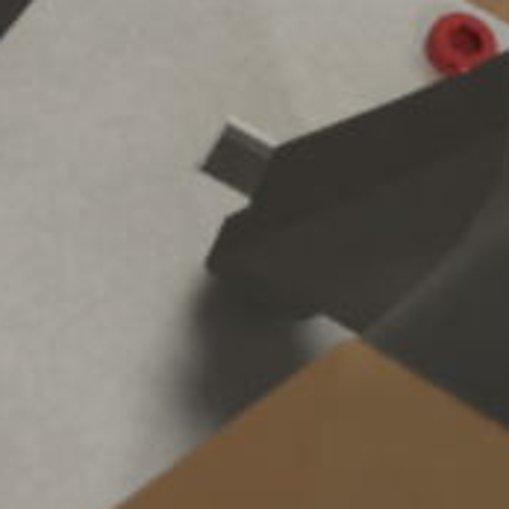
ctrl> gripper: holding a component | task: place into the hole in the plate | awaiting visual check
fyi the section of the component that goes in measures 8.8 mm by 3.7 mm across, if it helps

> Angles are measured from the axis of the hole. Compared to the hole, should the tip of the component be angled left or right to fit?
Right.
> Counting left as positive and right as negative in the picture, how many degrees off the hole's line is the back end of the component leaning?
-18°
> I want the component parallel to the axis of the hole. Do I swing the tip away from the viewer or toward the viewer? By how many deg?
3° toward
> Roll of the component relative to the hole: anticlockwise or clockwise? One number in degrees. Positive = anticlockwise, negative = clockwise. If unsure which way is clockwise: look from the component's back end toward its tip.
+6
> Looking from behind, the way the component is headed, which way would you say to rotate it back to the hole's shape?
Clockwise.
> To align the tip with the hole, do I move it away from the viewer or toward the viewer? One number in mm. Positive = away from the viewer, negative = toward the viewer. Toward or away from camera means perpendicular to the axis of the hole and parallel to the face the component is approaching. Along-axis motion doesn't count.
+8.9
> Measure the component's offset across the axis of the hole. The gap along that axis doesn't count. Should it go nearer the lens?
No
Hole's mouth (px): [271, 173]
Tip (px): [252, 275]
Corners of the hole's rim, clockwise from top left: [229, 119], [340, 180], [313, 228], [200, 166]
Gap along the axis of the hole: 1.3 mm
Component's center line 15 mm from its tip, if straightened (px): [303, 181]
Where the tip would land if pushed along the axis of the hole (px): [248, 282]
